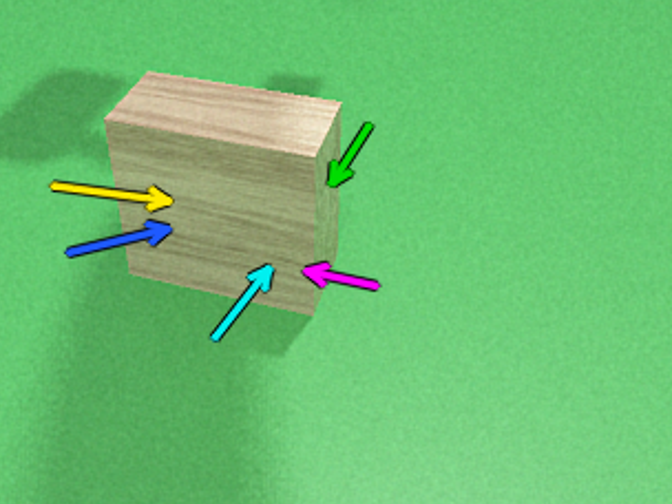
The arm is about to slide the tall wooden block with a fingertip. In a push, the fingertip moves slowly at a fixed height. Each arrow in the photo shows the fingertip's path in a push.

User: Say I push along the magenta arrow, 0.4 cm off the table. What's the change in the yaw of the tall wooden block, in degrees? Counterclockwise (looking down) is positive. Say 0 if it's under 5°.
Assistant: 0
